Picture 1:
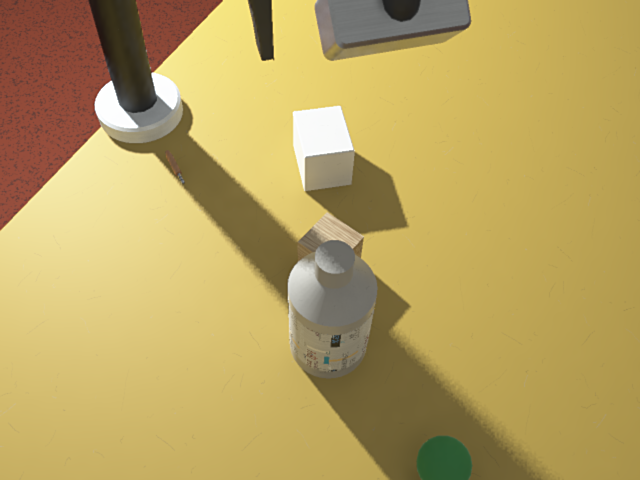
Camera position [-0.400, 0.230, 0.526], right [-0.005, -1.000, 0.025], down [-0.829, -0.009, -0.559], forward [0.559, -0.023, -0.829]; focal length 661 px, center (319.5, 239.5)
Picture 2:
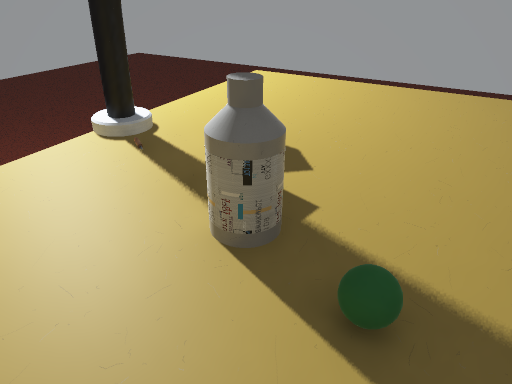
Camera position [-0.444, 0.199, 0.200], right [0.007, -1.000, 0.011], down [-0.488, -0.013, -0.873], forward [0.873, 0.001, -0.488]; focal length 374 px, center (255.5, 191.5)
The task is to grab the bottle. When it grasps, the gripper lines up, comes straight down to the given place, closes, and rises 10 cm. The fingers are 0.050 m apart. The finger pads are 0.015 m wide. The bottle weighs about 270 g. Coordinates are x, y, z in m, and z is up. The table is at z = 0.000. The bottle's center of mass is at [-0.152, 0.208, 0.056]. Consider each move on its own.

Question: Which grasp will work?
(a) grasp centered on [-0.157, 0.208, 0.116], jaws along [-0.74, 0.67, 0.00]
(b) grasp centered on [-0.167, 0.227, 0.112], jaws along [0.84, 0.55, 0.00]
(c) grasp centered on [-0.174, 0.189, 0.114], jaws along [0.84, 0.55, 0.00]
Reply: (a)
